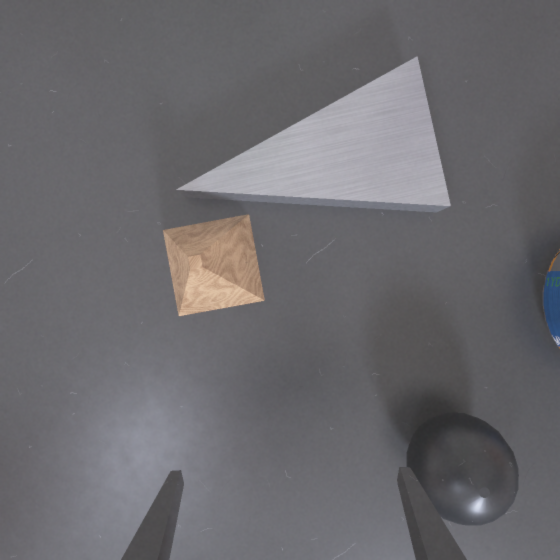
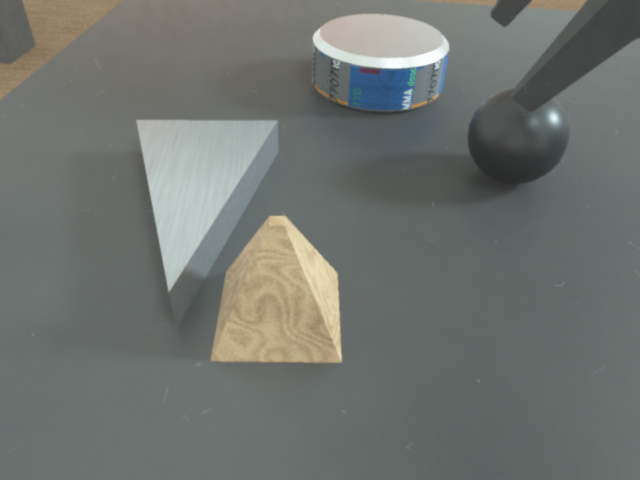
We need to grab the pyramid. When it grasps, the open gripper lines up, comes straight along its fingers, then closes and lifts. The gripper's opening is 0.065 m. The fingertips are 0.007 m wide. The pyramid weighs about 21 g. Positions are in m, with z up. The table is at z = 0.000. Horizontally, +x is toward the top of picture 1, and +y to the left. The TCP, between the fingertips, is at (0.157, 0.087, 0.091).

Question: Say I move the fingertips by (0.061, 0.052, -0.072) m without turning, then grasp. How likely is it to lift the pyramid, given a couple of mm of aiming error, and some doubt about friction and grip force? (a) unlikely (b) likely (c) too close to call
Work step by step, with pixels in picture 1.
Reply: Open fingertips: (111, 276) and (247, 273)
Their height above the table: 0.019 m
Way in: clear.
The fingers overlap it by 0.014 m from their tips.
Width at the pads: 0.029 m
Once gripped, the pads press on it about 25° from head-on.
Weight: about 21 g
Center of mass: (209, 264)
The pads can hold that.
Answer: b

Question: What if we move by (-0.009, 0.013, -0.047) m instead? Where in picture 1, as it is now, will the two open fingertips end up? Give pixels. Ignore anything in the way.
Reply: (178, 444) and (334, 442)

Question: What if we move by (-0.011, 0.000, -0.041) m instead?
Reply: (207, 456) and (370, 453)

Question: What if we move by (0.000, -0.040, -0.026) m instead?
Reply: (310, 443) and (491, 440)

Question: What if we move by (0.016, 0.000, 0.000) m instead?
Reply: (182, 425) and (398, 421)
